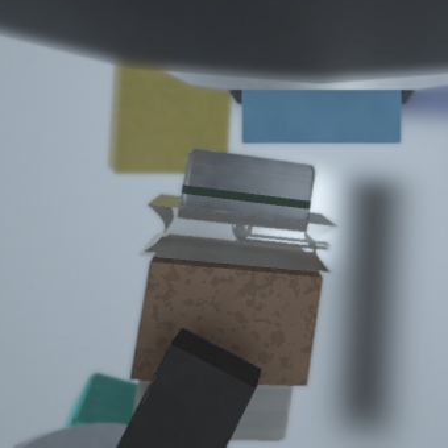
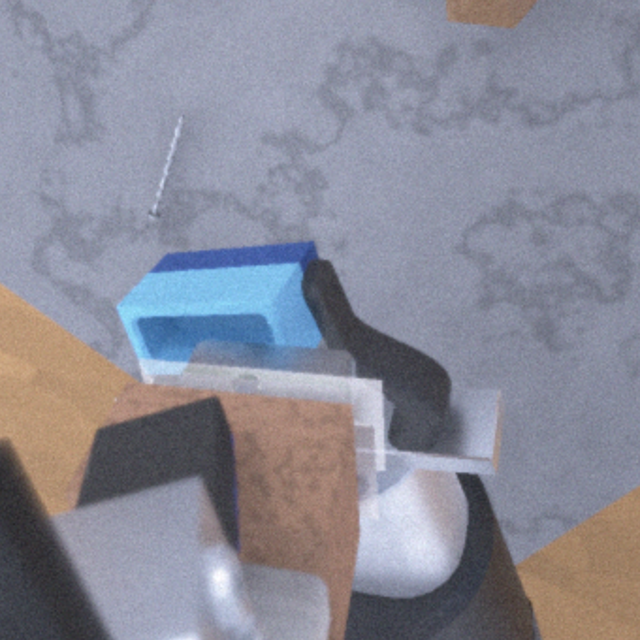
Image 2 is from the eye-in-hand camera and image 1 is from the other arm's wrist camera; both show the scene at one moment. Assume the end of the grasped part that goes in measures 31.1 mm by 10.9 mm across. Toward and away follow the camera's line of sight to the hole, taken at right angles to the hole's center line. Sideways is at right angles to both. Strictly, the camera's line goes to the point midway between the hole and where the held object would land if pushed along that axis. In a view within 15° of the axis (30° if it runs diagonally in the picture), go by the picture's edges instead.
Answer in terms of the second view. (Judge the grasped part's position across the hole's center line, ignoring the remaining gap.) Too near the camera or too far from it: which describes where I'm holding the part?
Too near the camera.

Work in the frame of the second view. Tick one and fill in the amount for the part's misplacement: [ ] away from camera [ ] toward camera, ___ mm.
Toward camera, 9.4 mm
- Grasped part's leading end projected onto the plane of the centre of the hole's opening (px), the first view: [253, 143]
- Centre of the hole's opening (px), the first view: [321, 143]

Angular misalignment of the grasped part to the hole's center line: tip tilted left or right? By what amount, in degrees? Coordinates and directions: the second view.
Left, 8°

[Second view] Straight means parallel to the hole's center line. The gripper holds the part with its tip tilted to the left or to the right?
The tip is tilted to the left.

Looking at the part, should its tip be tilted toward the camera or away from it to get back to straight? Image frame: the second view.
toward

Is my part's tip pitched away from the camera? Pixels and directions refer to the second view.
Yes.

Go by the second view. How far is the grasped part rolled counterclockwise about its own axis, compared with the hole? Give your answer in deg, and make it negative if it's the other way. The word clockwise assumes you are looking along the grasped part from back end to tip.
-12

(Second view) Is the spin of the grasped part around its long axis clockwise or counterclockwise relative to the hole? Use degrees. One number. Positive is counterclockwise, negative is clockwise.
-12
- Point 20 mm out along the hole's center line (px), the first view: [321, 220]
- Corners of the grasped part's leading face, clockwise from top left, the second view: [199, 338], [352, 350], [354, 394], [206, 380]
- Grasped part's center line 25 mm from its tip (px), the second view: [243, 460]
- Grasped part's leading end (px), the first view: [253, 156]

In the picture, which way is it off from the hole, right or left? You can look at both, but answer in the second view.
right
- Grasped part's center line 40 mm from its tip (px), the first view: [228, 317]

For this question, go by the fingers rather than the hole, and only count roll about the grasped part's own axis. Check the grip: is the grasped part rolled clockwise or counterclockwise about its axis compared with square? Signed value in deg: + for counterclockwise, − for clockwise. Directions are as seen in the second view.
-12
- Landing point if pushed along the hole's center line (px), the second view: [282, 355]
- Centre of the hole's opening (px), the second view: [203, 341]
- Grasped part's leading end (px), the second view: [275, 366]

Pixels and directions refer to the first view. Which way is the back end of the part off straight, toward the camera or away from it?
Toward the camera, by 2°.

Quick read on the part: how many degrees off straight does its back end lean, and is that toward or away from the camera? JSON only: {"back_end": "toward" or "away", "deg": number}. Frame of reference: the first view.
{"back_end": "toward", "deg": 2}
